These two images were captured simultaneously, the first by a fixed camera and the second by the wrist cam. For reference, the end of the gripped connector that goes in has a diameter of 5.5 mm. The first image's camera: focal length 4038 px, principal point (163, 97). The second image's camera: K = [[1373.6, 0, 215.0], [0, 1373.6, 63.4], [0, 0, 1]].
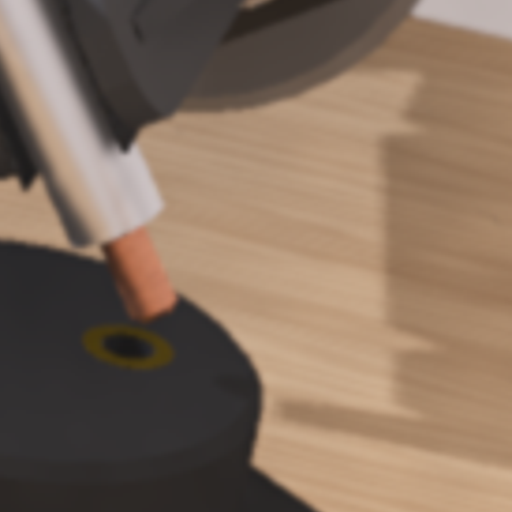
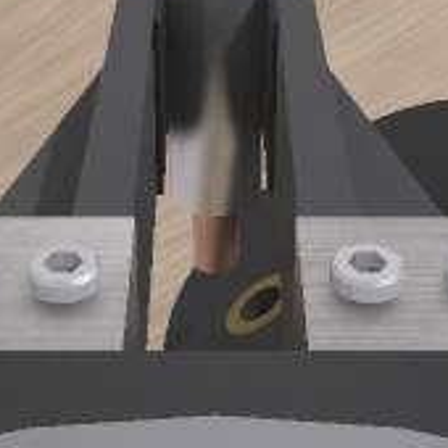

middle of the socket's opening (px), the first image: (128, 347)
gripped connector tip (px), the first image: (156, 313)
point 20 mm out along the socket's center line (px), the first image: (159, 184)
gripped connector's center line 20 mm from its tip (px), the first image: (83, 150)
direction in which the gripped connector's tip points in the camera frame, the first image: [0.40, 0.89, 0.21]
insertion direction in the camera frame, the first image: [-0.17, 0.91, 0.38]
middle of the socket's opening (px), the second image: (260, 303)
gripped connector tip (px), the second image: (215, 266)
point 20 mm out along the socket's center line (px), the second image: (166, 183)
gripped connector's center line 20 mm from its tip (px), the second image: (215, 125)
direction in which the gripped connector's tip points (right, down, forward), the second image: [0.00, 0.89, 0.45]
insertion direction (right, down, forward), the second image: [0.56, 0.77, 0.31]
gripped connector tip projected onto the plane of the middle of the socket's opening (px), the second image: (242, 301)
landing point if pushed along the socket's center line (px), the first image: (147, 362)

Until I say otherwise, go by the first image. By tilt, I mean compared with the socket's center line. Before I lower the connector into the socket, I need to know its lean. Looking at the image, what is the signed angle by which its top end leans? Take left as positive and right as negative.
34°

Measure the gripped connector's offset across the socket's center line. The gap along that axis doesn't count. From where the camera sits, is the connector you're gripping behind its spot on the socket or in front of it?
In front

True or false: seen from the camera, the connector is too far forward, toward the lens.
True

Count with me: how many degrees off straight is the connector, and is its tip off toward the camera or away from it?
8 degrees, toward the camera.

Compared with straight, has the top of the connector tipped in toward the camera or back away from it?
It has tipped 8 degrees back away from the camera.
